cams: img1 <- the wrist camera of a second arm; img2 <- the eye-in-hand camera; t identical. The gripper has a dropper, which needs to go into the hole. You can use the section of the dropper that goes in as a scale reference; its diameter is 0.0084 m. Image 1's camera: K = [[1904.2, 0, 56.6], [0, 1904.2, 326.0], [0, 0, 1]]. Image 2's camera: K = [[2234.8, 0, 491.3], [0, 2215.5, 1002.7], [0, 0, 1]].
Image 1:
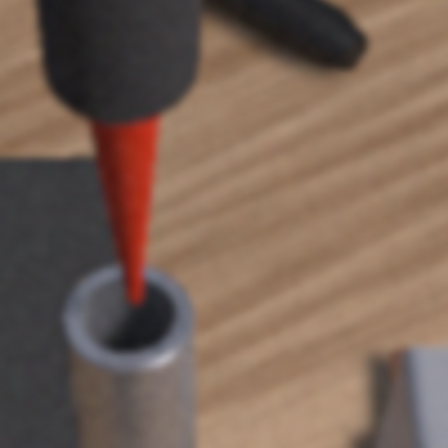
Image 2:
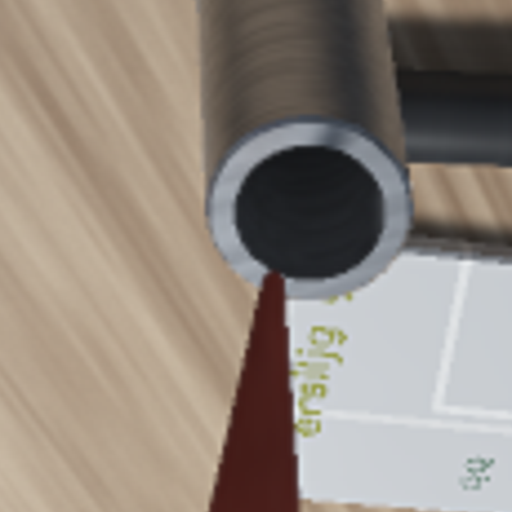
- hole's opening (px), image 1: (128, 314)
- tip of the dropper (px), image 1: (133, 297)
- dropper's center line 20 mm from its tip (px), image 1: (128, 195)
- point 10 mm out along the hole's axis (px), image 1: (124, 262)
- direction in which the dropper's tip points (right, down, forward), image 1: [0.06, 0.51, 0.86]
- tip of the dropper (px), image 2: (273, 281)
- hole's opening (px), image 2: (310, 214)
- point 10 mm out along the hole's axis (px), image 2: (317, 292)
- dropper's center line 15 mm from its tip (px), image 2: (263, 408)
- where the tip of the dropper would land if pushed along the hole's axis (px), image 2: (269, 223)
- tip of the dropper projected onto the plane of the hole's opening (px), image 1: (136, 335)

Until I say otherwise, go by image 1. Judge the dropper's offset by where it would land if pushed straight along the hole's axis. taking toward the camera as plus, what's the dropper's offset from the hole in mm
+3.0 mm

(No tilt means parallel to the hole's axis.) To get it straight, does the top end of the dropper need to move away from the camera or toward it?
Away

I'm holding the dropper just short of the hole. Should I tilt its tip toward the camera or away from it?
Toward the camera.
